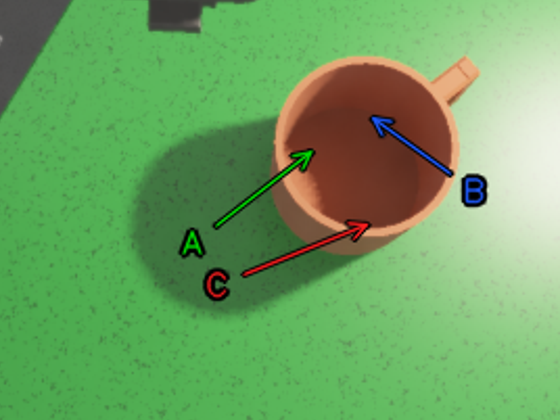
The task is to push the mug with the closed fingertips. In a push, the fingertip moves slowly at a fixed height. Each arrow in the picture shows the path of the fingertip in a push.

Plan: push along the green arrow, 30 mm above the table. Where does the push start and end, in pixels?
From [216, 225] to [310, 152]

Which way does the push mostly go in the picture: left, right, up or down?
right

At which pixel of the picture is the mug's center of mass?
[363, 158]

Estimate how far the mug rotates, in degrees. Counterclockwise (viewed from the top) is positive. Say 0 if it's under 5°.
-19
